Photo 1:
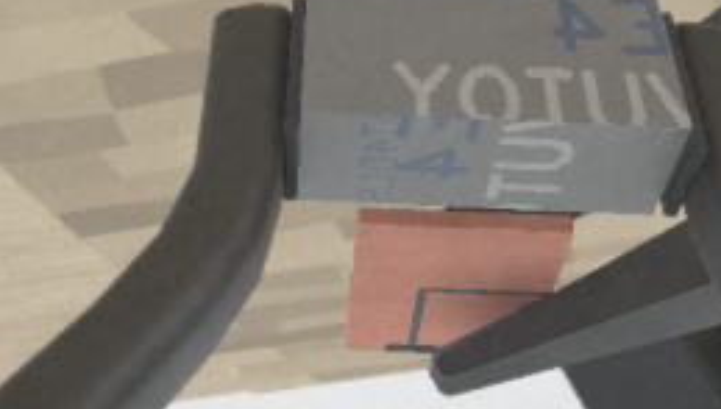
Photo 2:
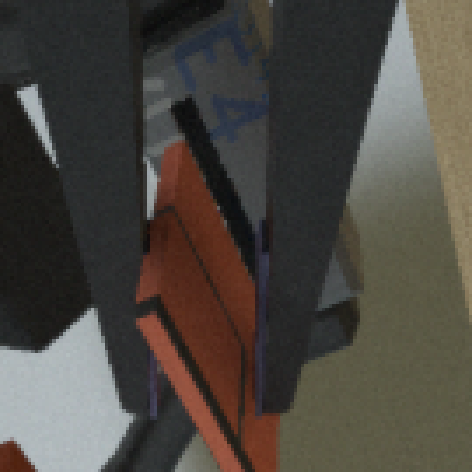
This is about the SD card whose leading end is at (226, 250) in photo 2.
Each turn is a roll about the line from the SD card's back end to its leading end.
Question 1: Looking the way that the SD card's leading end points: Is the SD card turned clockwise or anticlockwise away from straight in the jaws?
Anticlockwise
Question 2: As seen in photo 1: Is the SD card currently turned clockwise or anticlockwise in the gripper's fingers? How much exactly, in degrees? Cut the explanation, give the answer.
Clockwise, 26°
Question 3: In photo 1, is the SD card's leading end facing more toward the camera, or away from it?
Toward
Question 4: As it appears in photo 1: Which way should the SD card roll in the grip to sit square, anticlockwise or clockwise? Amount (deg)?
Anticlockwise, 26°
